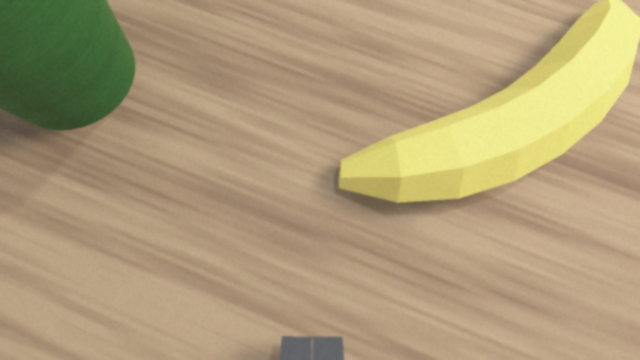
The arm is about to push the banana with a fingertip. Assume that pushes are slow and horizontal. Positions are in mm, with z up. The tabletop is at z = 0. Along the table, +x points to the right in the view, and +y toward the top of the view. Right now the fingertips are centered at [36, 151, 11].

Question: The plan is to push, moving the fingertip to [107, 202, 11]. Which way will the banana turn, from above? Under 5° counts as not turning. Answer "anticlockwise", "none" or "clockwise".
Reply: none

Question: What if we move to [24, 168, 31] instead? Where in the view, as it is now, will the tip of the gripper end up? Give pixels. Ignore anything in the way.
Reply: [263, 282]

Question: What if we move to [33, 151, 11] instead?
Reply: [300, 346]

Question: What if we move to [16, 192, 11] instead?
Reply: [246, 205]
